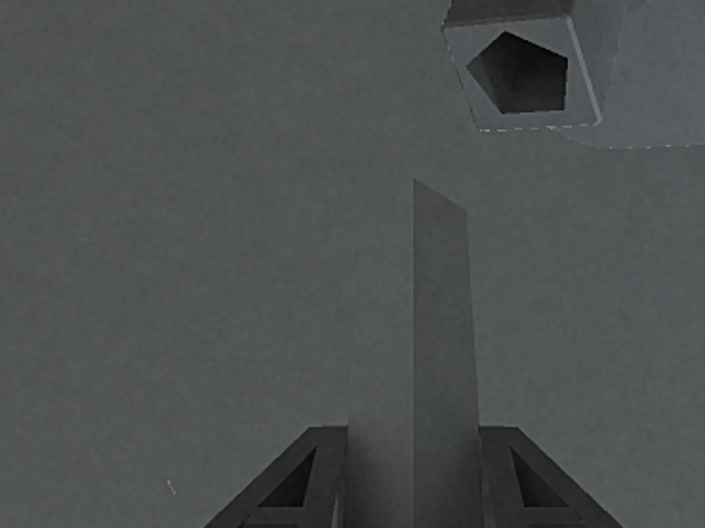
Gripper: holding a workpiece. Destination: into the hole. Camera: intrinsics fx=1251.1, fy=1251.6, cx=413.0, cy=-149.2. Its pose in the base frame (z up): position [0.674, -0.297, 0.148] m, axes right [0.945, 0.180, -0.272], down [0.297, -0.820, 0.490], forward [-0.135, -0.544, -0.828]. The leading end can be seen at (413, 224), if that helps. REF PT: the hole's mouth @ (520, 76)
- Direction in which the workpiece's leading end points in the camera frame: [0.00, -0.36, 0.93]
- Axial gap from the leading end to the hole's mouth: 9.7 mm
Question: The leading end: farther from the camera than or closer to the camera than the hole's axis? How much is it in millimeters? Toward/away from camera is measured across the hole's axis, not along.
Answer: Farther, 15.2 mm
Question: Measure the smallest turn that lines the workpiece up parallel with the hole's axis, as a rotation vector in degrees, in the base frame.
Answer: [13, -14, 0]
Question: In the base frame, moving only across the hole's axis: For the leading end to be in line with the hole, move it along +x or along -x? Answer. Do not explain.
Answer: +x
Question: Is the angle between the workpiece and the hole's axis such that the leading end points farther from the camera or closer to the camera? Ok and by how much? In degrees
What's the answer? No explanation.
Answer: Farther, 13 deg
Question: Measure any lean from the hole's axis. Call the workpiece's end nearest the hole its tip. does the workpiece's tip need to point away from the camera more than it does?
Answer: no
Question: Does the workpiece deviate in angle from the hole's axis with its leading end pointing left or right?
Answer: Left
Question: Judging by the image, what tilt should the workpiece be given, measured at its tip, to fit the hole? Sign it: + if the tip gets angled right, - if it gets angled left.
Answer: 13°
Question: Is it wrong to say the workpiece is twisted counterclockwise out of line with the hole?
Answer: Yes
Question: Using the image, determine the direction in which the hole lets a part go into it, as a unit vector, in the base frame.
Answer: [0.00, 0.00, -1.00]
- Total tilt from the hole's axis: 18 deg
